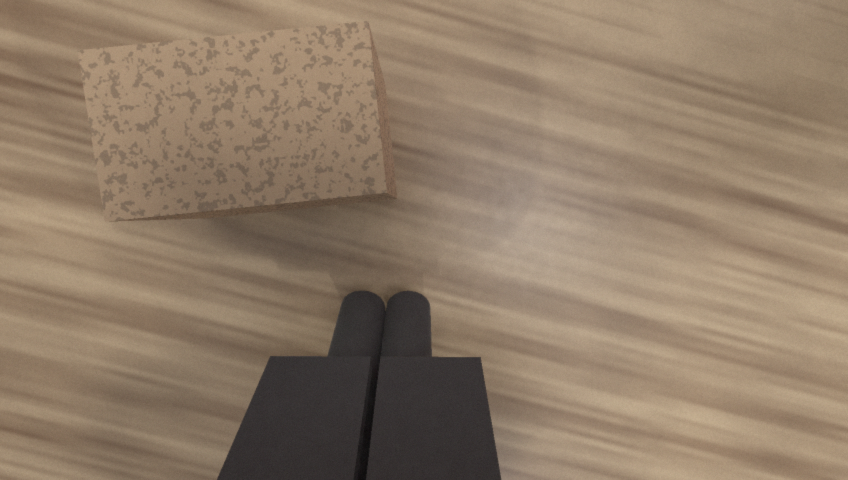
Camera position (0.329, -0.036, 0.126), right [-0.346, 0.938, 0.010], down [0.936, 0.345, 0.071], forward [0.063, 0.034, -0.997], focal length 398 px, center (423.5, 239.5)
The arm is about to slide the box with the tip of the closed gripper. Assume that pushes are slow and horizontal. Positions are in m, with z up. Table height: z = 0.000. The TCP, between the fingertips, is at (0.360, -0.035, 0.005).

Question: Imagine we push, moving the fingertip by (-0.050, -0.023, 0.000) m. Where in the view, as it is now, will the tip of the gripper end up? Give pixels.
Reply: (372, 126)

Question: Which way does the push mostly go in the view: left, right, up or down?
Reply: up

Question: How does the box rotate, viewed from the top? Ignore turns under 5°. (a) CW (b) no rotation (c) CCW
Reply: c
